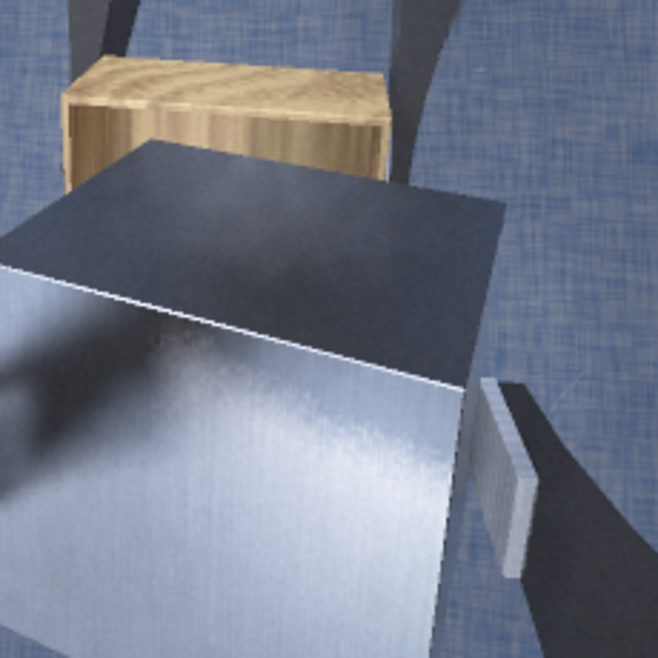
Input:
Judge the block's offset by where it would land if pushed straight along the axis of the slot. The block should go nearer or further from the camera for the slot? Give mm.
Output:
Further, 2.3 mm.
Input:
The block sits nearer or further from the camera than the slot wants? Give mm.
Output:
Nearer, 2.3 mm.
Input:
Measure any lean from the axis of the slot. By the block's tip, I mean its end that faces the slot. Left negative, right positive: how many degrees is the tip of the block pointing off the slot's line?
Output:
16°
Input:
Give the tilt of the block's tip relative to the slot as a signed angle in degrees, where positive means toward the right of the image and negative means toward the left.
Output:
+16°
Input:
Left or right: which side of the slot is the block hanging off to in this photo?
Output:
right
